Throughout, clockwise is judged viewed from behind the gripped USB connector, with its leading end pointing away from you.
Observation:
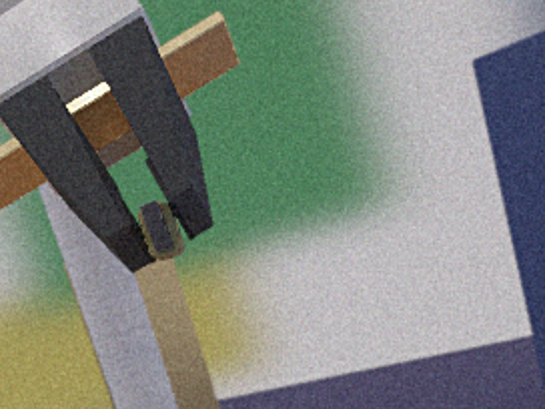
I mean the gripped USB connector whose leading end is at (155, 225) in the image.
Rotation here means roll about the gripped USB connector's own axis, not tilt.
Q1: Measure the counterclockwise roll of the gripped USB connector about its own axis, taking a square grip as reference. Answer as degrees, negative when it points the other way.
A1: +11
